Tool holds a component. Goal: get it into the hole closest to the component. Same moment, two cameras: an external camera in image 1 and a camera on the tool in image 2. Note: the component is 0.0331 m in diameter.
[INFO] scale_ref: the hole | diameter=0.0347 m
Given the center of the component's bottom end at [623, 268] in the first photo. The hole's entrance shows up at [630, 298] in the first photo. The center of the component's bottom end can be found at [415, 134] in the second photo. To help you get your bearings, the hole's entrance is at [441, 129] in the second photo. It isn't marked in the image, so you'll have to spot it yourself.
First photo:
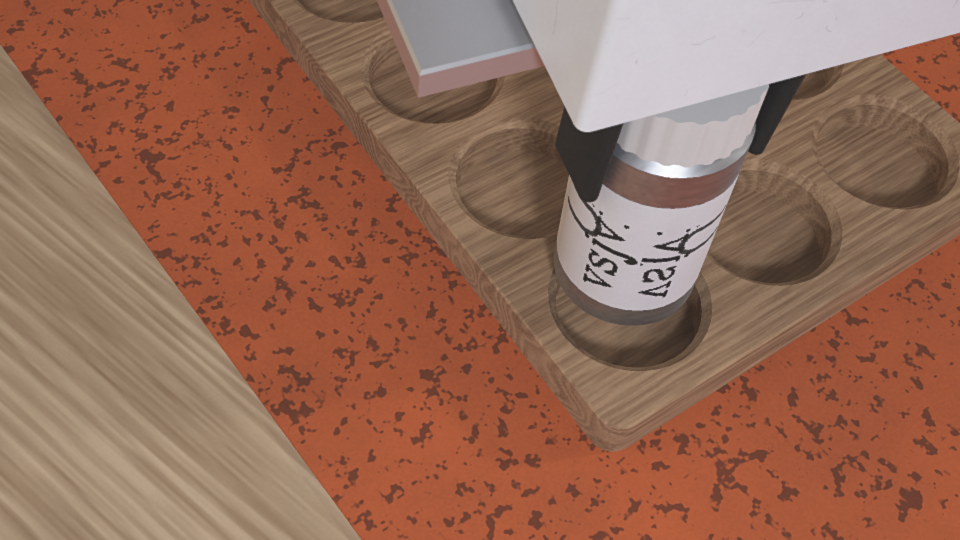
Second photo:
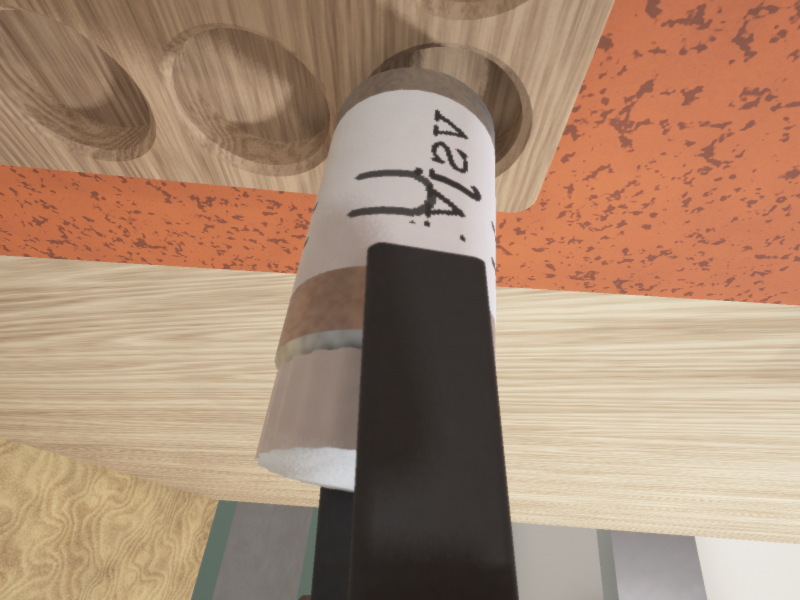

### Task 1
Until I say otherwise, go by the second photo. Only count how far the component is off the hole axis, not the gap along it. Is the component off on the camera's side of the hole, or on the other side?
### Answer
the camera's side
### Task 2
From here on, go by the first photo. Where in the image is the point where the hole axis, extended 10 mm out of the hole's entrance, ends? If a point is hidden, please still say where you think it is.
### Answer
[637, 274]
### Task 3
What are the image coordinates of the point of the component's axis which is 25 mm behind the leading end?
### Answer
[641, 205]
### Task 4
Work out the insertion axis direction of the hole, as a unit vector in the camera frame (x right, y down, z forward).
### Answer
[-0.05, 0.55, 0.84]
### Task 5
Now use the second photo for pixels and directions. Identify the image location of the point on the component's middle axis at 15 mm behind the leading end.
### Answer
[409, 185]
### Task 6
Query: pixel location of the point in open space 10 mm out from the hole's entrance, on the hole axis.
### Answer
[439, 160]
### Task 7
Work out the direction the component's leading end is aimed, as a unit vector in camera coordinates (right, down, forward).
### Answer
[0.10, -0.85, 0.52]
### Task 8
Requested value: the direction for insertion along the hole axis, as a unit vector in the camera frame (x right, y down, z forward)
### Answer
[0.10, -0.85, 0.52]
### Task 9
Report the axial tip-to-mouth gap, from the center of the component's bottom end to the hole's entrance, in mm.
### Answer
4.3
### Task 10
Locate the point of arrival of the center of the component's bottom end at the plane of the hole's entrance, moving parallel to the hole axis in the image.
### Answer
[417, 121]
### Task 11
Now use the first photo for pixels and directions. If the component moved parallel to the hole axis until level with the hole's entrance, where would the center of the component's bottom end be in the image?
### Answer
[620, 278]
